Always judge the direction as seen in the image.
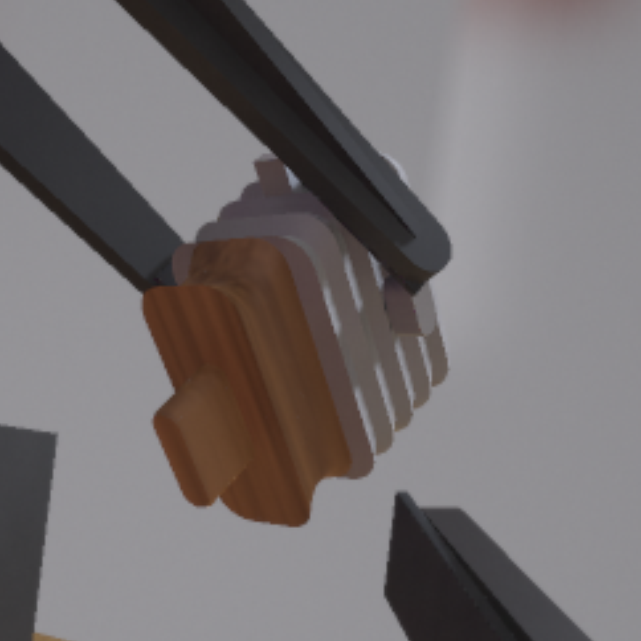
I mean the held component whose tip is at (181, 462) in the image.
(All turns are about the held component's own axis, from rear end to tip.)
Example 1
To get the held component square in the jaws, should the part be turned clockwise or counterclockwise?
Counterclockwise
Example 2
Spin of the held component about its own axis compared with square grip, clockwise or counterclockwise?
Clockwise
